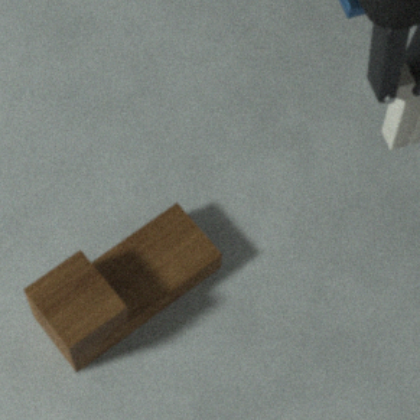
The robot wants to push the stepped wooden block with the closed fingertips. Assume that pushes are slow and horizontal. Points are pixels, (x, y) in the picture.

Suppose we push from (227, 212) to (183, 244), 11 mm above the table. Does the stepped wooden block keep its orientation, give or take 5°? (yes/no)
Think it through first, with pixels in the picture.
In the picture, it goes mostly left.
The center of mass is at (112, 292).
The push's line passes through the center of mass.
Pushing left, through the center of mass, slides it with almost no turn.
Answer: yes
